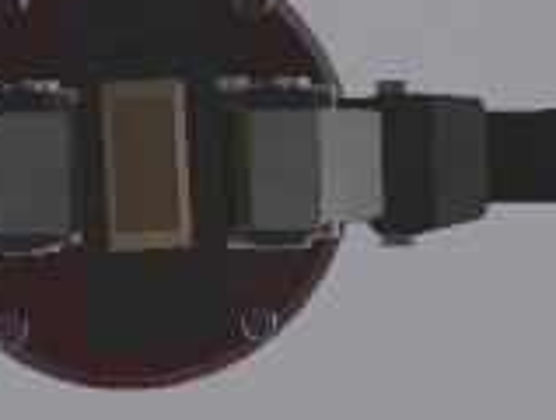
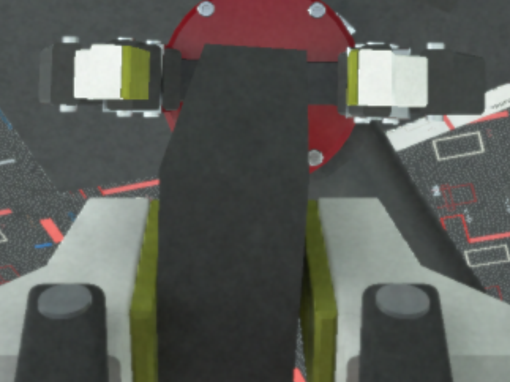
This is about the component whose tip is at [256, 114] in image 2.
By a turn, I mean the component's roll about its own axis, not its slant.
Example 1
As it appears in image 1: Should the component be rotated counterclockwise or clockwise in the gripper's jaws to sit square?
clockwise
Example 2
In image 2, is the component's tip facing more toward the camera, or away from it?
away
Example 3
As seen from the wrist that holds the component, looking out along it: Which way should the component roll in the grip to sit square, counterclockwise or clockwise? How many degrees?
2 deg counterclockwise
